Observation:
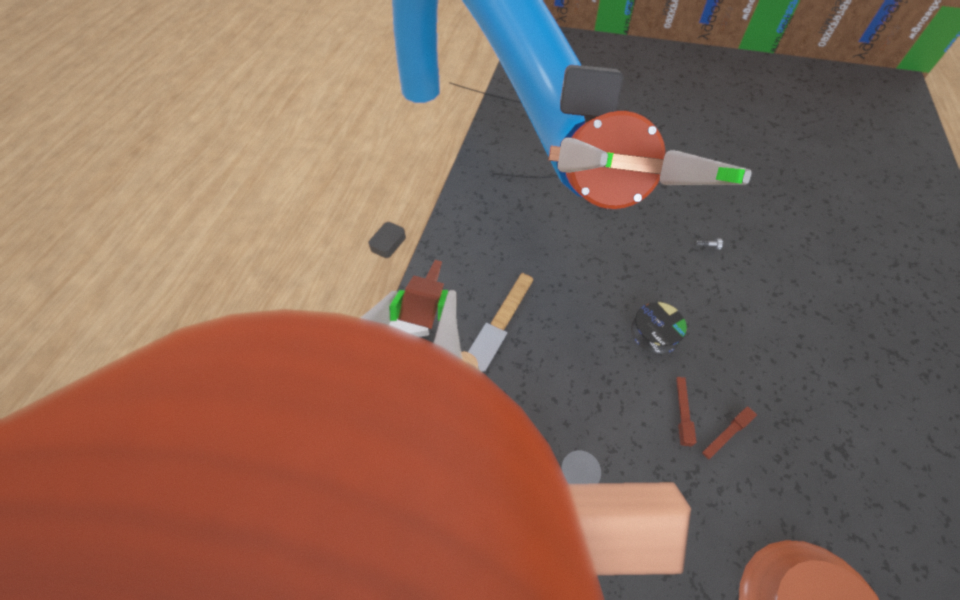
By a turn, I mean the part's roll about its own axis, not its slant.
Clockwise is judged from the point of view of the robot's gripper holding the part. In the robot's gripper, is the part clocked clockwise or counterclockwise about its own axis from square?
clockwise
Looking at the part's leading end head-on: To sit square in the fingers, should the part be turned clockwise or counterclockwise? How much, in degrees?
clockwise, 16°
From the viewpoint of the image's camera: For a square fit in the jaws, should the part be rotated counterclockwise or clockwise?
counterclockwise
